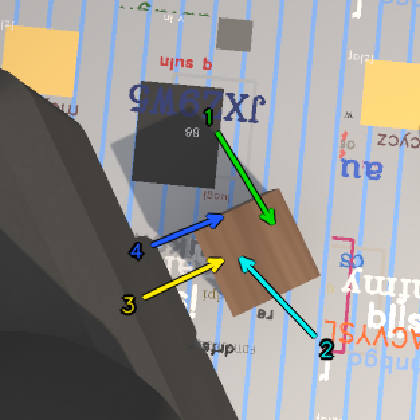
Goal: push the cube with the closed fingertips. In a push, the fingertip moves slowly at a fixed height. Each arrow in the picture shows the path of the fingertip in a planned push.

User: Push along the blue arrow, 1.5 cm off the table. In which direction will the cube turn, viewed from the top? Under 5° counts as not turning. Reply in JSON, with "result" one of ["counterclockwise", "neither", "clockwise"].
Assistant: {"result": "clockwise"}
